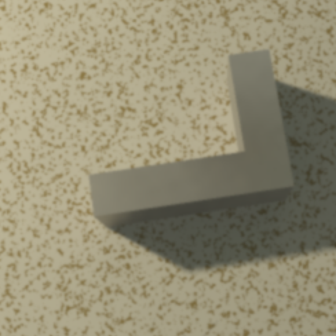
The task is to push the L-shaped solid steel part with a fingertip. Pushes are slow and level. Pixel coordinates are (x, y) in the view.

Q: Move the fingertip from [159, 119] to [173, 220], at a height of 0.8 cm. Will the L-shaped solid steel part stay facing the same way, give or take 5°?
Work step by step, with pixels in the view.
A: In the view, it goes mostly down.
The center of mass is at [213, 161].
The push's line passes left of the center of mass.
Pushing down, left of the center of mass, turns it counterclockwise.
Answer: No.
